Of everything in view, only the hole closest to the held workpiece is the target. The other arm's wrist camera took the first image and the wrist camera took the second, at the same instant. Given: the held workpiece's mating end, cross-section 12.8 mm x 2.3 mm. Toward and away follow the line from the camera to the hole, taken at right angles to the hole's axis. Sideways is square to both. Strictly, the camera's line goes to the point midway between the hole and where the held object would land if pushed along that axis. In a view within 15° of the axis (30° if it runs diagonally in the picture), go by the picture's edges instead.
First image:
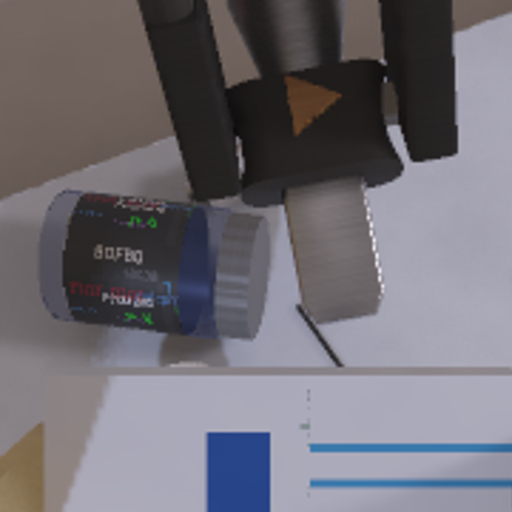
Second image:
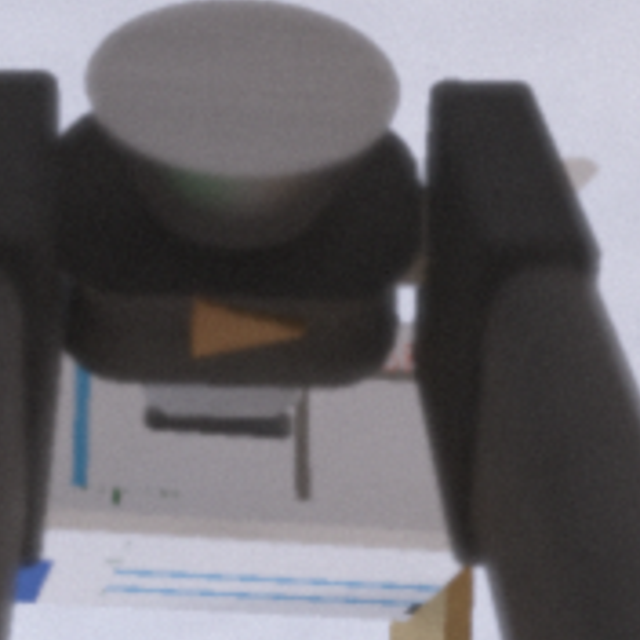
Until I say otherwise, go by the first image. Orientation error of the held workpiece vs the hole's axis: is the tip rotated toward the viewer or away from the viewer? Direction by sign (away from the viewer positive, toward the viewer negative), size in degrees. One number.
-0.5

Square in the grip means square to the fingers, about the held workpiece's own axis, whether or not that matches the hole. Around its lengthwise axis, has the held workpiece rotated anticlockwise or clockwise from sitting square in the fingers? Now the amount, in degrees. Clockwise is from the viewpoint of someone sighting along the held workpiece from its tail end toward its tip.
clockwise, 1.3 degrees

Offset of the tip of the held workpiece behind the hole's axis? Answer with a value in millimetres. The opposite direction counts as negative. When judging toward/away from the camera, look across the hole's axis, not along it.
-2

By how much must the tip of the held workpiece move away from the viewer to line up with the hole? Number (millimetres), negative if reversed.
2

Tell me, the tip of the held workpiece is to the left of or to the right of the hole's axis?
left

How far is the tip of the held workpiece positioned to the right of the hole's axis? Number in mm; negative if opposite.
-1

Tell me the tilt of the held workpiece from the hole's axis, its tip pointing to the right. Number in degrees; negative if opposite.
10.5

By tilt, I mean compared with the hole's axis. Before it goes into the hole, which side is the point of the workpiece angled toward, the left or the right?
It's angled toward the right.
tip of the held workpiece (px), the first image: (347, 319)
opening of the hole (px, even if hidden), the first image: (357, 372)
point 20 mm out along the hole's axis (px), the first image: (357, 243)
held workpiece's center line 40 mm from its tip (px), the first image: (299, 63)
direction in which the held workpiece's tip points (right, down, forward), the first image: [0.18, 0.98, -0.02]
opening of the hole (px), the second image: (218, 420)
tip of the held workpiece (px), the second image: (220, 406)
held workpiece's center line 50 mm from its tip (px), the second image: (243, 92)
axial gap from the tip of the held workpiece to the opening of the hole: 8 mm
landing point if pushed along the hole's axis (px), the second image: (201, 440)
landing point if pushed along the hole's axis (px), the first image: (347, 371)

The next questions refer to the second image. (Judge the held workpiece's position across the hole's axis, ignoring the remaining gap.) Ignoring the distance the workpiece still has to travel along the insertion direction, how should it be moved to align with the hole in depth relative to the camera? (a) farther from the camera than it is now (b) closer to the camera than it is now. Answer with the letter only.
a

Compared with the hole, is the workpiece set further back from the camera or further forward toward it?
Further forward
